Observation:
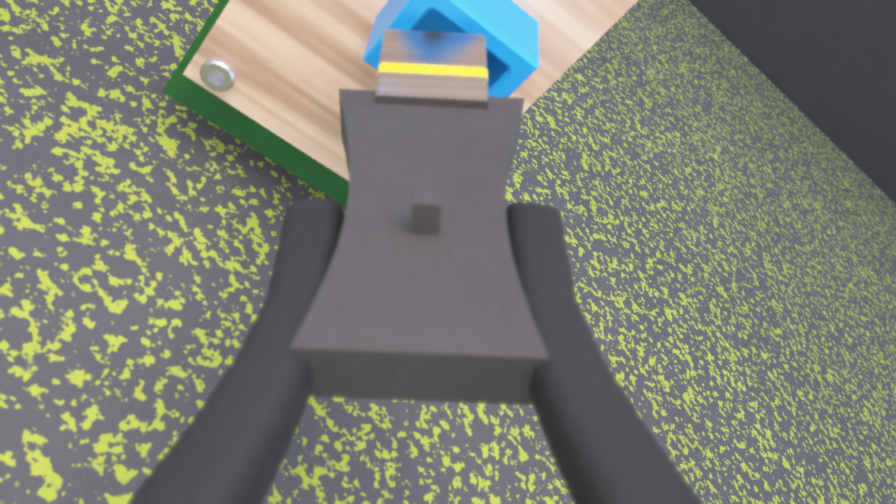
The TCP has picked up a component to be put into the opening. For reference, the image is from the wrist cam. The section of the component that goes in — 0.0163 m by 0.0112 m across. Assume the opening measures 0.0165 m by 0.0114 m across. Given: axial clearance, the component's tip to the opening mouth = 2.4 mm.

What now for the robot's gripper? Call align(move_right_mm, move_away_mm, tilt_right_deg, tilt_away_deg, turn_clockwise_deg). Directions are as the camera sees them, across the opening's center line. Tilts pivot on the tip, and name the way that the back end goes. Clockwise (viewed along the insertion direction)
align(2.7, 1.4, -4, -3, 35)
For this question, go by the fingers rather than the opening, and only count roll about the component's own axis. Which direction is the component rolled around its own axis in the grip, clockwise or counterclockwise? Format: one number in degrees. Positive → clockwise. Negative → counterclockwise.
1
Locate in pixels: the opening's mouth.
[449, 64]
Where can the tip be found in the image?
[433, 60]
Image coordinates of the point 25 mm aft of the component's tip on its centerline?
[429, 155]
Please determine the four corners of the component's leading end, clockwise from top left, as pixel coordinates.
[386, 28], [483, 34], [478, 90], [386, 85]
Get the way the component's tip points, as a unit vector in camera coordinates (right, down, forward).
[0.01, -0.71, 0.71]
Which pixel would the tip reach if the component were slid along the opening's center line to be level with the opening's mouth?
[434, 53]
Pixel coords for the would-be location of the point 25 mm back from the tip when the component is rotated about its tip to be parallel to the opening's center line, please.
[417, 146]
